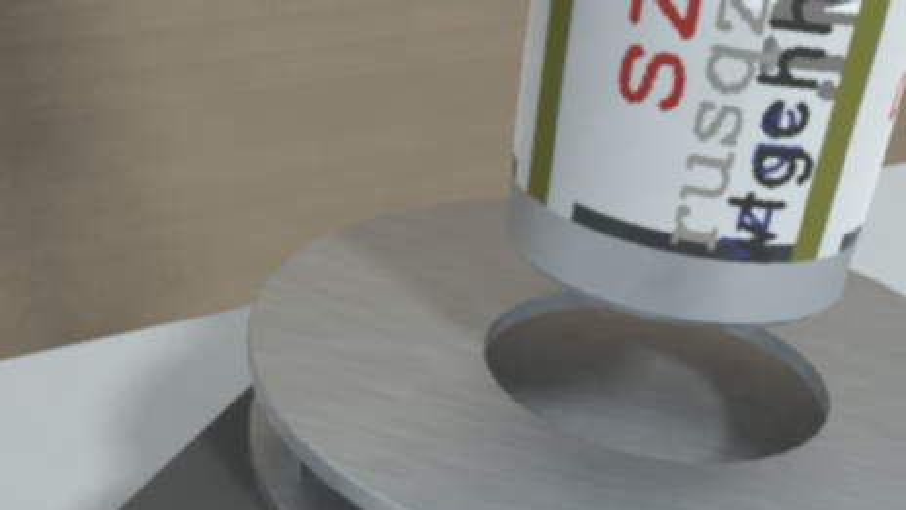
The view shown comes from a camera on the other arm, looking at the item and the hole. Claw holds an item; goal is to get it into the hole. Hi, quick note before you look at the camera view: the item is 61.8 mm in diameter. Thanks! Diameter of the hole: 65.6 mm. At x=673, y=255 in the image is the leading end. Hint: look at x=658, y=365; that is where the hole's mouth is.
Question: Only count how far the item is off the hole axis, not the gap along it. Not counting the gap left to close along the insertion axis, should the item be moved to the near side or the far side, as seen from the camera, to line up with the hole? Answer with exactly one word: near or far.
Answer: near
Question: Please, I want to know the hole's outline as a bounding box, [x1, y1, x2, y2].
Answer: [484, 289, 829, 463]
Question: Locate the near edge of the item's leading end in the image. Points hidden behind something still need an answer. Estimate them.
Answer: x=659, y=320
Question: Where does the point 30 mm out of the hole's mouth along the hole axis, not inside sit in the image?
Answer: x=690, y=212
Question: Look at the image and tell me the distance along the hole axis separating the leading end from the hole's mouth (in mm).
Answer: 20
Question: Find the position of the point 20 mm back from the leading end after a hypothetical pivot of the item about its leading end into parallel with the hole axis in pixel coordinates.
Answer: x=696, y=146
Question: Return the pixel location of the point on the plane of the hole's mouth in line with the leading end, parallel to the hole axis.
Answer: x=653, y=350
